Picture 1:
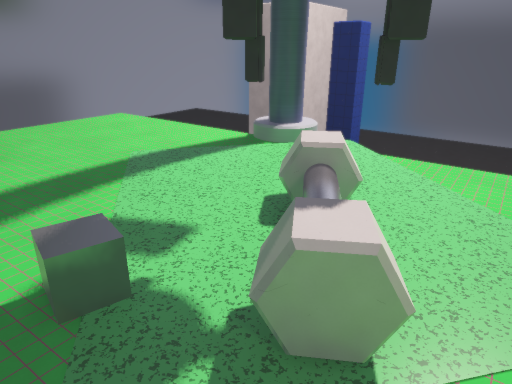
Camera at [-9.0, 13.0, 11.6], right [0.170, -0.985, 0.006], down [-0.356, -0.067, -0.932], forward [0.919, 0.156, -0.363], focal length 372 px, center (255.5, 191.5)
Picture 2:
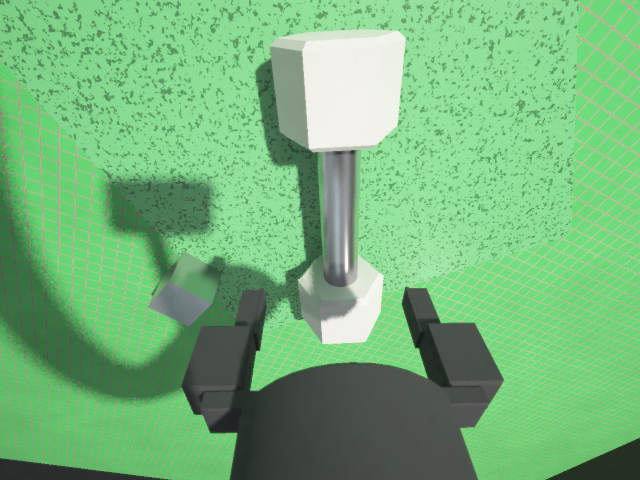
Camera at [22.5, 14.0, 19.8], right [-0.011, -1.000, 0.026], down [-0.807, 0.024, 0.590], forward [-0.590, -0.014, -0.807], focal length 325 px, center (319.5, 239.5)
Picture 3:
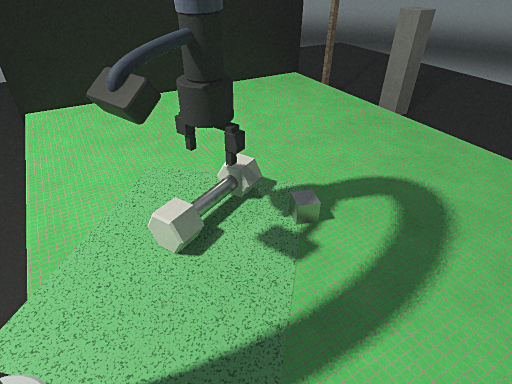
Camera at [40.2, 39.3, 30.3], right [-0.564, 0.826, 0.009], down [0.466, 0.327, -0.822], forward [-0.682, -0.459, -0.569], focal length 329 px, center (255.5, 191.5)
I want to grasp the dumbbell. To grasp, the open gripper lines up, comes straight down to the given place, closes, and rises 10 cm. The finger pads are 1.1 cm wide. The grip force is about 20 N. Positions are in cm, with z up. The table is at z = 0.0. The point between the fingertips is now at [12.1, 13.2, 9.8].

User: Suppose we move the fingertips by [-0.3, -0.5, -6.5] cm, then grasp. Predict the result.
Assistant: It slips out of the fingers as they lift.

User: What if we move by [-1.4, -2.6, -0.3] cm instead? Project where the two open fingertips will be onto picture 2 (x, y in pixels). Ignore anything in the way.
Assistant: [324, 312] and [451, 310]

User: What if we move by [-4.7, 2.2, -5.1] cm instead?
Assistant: [248, 290] and [341, 289]
